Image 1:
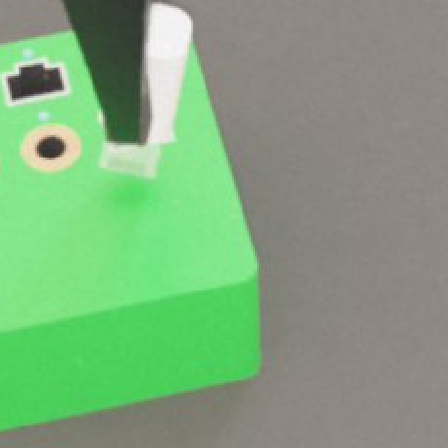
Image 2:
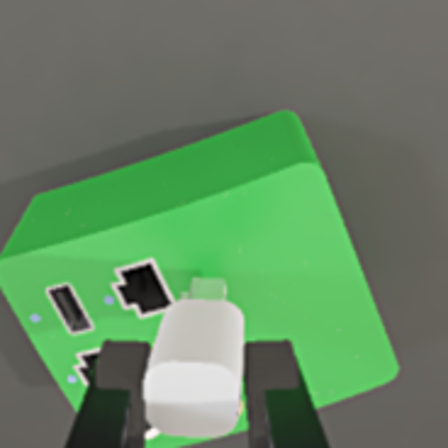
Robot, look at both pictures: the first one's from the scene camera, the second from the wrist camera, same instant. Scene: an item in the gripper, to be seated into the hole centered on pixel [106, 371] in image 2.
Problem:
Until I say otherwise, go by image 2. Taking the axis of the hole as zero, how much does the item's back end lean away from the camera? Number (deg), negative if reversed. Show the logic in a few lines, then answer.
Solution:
If it were straight, the item would be seen about 34° from end-on
It's seen about 24° from end-on
Its back end leans 34 - 24 = 10° towards the camera, so its leading end points away from the camera
=> -10
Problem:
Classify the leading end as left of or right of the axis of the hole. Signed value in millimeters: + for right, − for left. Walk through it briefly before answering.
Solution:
Leading end at (208, 302), hole at (106, 371)
Gap along the axis ≈ 6.0 mm
Pushed straight in, it lands at (208, 287)
Its miss has a component of 92.8 px right
Scale that way ≈ 4.57 px/mm
Offset = 92.8 / 4.57 = 20.3 mm
=> +20.3
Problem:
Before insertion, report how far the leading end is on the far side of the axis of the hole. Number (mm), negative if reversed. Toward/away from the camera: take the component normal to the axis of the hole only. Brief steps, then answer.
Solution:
Image 2: leading end at (208, 302), hole at (106, 371)
Image 1: leading end at (128, 161), hole at (35, 83)
Let g be the gap along the axis, d the offset away from image 2's camera, and s the offset to the right in image 2
s ≈ 20.3 mm
In image 2 it looks -18.4 mm out along the axis: 0.64 g + 0.76 d - 0.07 s = -18.4
In image 1 it looks 17.0 mm across the axis (right is positive): -0.92 d - 0.4 s = 17.0
Solving: g = 5.9 mm, d = -27.3 mm
=> -27.3
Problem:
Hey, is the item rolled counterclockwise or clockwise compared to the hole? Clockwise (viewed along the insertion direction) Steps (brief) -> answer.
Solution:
Across its leading end, its midline runs from (187, 302) to (230, 303)
Matched to the hole, that would run from (188, 308) to (229, 296)
So it's rolled about 22° clockwise
=> clockwise
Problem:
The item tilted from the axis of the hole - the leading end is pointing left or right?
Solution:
right
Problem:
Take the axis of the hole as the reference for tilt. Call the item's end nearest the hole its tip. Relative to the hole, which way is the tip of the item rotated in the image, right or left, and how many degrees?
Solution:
Right, 5 degrees
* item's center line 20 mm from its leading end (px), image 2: (201, 345)
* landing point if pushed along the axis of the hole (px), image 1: (130, 179)
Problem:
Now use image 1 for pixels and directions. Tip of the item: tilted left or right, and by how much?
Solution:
Left by 11°
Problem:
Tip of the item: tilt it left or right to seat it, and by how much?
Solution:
Right by 11°
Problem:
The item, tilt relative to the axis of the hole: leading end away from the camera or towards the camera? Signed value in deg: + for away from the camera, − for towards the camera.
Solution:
-1
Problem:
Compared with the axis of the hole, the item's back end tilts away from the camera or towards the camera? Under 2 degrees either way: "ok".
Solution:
ok
